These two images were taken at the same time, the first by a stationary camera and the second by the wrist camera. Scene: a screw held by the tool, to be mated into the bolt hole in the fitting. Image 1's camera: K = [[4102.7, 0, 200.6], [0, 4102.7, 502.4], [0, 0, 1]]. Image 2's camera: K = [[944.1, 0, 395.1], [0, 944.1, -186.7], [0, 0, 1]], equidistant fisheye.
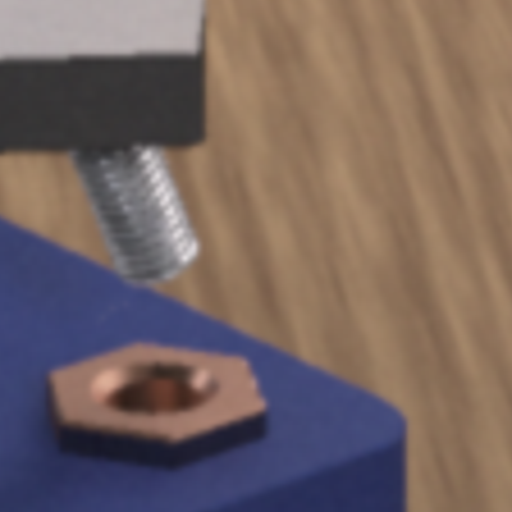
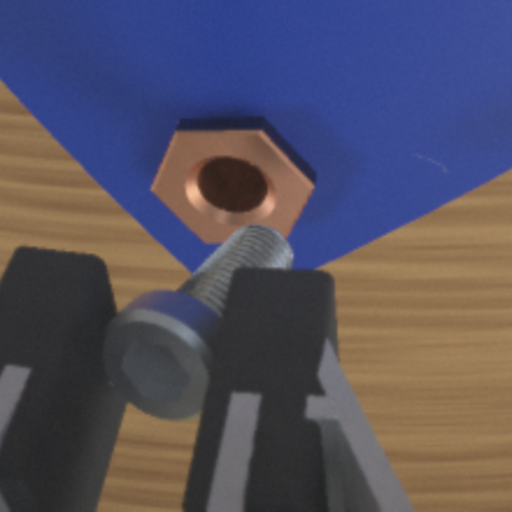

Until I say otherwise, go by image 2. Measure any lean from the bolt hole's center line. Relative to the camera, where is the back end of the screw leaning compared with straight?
Toward the camera
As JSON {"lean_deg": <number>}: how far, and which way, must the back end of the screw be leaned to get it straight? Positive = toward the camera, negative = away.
{"lean_deg": -14}
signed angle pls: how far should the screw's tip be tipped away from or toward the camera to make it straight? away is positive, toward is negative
-14°
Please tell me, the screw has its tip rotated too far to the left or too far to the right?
Too far to the right.
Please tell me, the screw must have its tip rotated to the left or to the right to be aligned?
To the left.
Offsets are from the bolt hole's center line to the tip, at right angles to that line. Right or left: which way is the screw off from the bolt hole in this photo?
It's off to the right.
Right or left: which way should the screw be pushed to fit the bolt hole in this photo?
It should be pushed to the left.
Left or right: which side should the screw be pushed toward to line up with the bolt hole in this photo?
left
